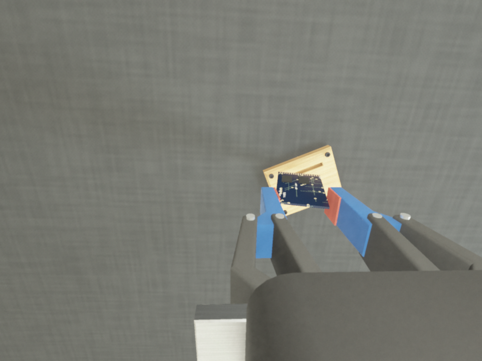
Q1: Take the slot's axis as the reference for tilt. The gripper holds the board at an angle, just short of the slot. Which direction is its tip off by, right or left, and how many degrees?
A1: Right, 13 degrees

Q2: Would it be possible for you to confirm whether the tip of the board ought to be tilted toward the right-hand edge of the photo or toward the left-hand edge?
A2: It ought to be tilted toward the left-hand edge.

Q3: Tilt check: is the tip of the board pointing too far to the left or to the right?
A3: right

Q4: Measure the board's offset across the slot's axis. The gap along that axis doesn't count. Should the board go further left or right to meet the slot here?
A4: right

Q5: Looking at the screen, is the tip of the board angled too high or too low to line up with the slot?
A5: Too high

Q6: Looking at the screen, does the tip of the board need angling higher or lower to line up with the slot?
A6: Lower

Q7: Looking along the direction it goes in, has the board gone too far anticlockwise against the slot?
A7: No
